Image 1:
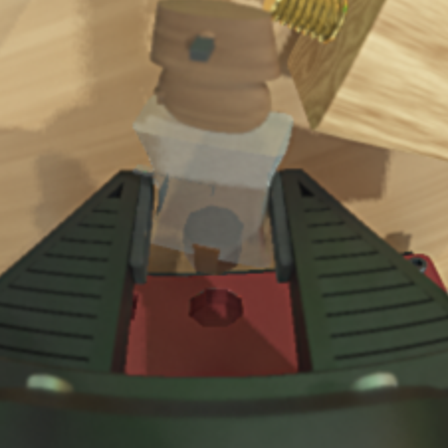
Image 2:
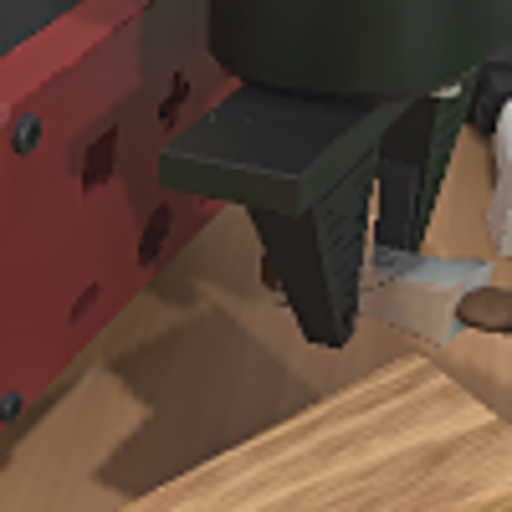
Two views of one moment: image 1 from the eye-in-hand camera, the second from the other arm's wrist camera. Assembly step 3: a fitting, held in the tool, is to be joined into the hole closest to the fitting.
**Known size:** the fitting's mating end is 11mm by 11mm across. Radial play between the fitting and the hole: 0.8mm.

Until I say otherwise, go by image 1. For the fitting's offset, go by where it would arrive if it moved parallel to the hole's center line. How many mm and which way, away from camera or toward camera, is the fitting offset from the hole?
5.5 mm toward the camera.
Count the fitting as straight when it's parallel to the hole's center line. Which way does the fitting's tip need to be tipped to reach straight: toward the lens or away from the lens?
Toward the lens, by 10.5°.
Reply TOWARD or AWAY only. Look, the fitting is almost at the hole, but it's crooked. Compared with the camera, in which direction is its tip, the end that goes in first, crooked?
AWAY
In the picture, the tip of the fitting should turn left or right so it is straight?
right
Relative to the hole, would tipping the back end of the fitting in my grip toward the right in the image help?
No
